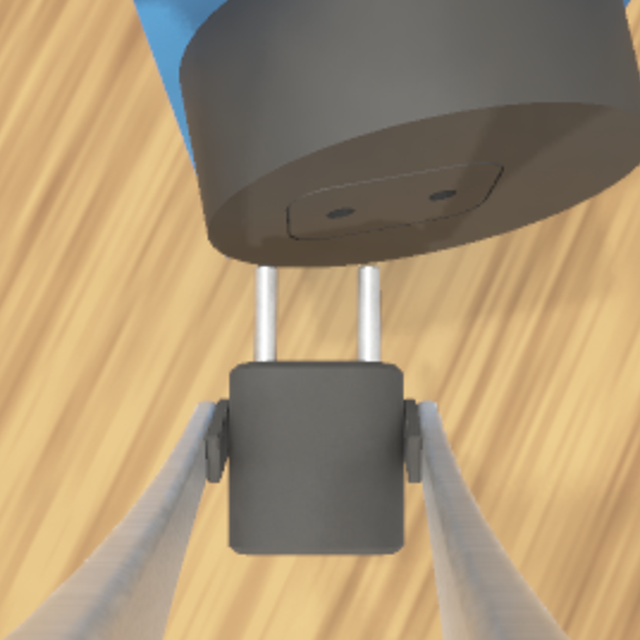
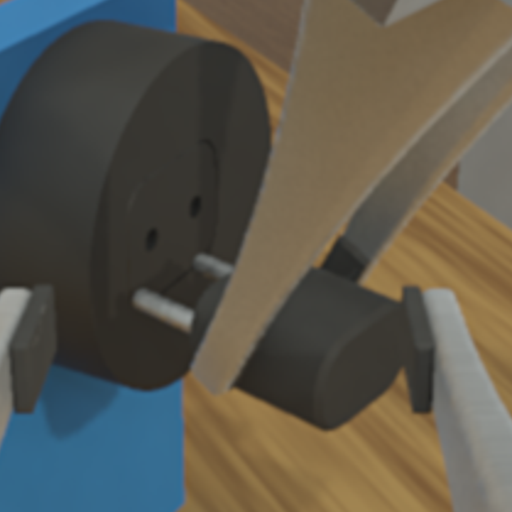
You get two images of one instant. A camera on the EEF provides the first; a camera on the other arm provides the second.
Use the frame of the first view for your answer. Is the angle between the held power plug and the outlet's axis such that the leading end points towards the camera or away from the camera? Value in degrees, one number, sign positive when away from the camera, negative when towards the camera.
0
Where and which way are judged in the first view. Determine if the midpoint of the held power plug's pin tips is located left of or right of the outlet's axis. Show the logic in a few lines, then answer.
Leading end at (317, 266), outlet at (391, 204)
Gap along the axis ≈ 7.8 mm
Pushed straight in, it lands at (309, 226)
Its miss has a component of 85.1 px left
Scale that way ≈ 5.43 px/mm
Offset = 85.1 / 5.43 = 15.7 mm
So: left
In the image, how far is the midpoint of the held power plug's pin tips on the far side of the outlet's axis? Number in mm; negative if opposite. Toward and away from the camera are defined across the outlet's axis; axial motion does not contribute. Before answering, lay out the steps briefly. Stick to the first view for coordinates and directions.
The first view: leading end at (317, 266), outlet at (391, 204)
The second view: leading end at (168, 279), outlet at (174, 223)
Let g be the gap along the axis, d the offset away from the first view's camera, and s the offset to the right in the first view
s ≈ -15.7 mm
In the first view it looks 8.3 mm out along the axis: 0.96 g + 0.28 d + 0.01 s = 8.3
In the second view it looks 12.2 mm across the axis (down is positive): 0.81 d - 0.58 s = 12.2
Solving: g = 7.7 mm, d = 3.8 mm
So: 3.8
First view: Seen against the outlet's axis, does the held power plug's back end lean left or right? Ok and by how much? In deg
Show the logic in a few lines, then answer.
Leading end at (317, 266)
50 mm back along its center line: (316, 537)
If it were straight, that would be at (368, 532)
The difference has a component of 52.4 px left
At about 5.51 px/mm, that's 52.4 / 5.51 = 9.5 mm
Its back end leans asin(9.5 / 50) = 11° that way, so its leading end points right
So: 11° left
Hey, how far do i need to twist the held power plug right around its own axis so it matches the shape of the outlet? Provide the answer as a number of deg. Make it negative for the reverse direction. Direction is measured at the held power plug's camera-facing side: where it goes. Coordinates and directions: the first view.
2
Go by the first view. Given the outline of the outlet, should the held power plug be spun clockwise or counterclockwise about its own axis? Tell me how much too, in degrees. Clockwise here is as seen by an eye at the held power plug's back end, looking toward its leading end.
2° clockwise
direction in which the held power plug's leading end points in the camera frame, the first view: [0.00, -1.00, 0.08]
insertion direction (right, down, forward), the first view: [-0.19, -0.98, 0.09]
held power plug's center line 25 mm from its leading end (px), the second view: (258, 319)
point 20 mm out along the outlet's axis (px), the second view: (252, 243)
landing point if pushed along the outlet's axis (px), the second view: (138, 271)
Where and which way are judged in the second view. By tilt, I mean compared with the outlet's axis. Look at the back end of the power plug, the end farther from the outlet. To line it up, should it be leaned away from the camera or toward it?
Away
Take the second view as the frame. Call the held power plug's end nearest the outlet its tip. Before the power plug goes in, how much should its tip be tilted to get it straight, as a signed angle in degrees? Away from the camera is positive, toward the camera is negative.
-9°
